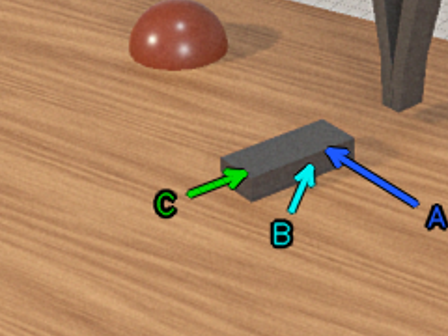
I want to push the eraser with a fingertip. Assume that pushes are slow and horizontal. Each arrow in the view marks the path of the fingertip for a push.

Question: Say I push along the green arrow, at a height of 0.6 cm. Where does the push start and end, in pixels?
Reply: From [190, 194] to [243, 173]

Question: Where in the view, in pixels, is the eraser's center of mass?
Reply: [288, 159]

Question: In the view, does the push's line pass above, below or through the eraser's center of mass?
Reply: Through it

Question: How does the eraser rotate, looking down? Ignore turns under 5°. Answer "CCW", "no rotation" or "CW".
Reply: no rotation
